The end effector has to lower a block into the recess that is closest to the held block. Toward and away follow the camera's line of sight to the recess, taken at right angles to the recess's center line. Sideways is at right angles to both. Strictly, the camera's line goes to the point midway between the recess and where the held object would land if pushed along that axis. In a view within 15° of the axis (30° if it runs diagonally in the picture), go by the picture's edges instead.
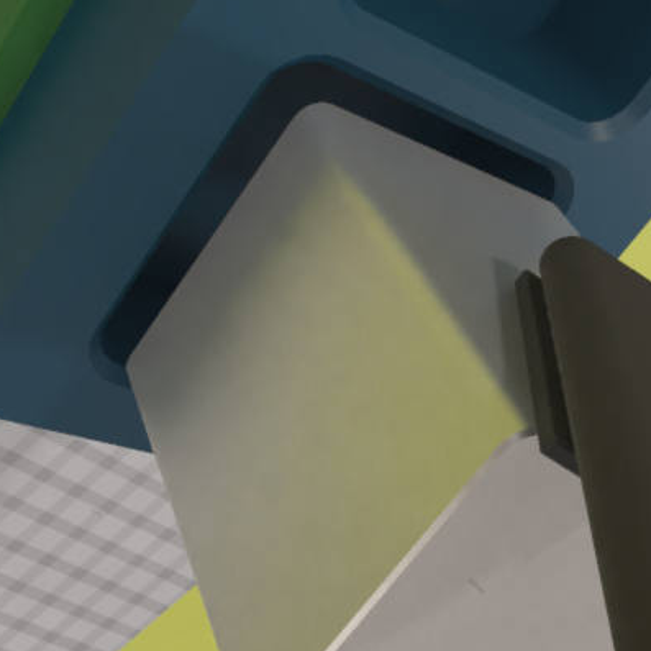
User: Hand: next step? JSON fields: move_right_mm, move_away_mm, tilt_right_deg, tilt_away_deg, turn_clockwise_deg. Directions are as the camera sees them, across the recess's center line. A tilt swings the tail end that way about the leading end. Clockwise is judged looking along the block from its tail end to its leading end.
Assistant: {"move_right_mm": 0.2, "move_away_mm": 0.3, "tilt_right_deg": 0, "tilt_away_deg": 0, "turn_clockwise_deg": 0}
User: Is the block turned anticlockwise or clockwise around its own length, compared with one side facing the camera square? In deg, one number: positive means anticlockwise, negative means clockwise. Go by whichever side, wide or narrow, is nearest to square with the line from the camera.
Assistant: 32
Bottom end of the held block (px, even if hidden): (347, 288)
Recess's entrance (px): (340, 272)
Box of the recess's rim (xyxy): [87, 54, 577, 440]
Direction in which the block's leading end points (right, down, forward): [-0.33, -0.56, 0.76]
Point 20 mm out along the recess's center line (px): (394, 367)
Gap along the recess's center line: 3.7 mm
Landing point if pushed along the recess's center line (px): (338, 271)
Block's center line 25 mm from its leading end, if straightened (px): (418, 413)
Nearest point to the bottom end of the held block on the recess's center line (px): (349, 288)
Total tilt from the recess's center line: 0°
